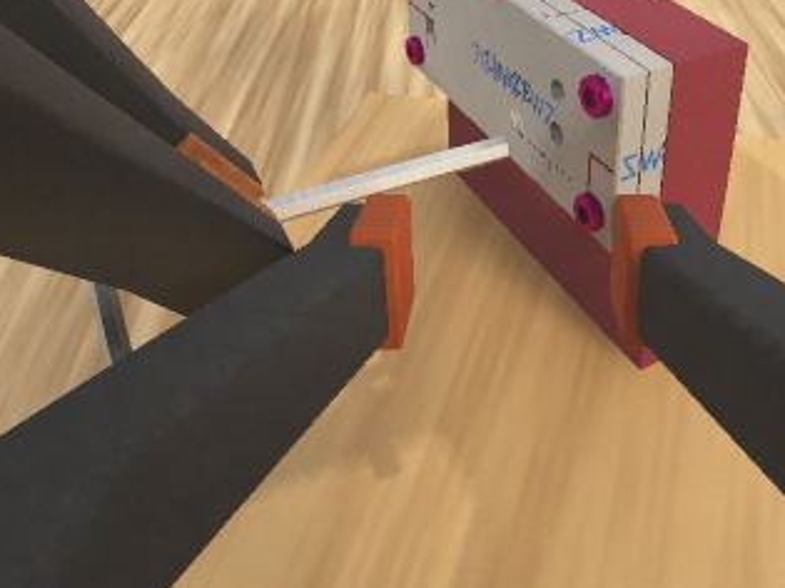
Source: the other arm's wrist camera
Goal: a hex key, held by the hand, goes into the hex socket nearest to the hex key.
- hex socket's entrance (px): (556, 134)
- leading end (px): (504, 147)
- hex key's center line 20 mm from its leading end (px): (392, 178)
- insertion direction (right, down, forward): [0.84, -0.28, 0.47]
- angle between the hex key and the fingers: 57°
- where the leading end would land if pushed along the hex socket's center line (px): (553, 132)
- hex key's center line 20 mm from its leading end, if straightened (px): (393, 180)
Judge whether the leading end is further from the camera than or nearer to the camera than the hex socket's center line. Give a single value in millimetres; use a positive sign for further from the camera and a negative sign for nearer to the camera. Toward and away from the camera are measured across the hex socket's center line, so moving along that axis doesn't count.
1.0
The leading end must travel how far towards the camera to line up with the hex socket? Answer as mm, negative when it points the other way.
1.0
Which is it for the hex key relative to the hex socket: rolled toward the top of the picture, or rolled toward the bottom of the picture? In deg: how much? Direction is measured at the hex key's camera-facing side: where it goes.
Hard to tell from this view: somewhere between 14° up and 33° down. I'd look again from closer, or from another side.
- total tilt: 1°
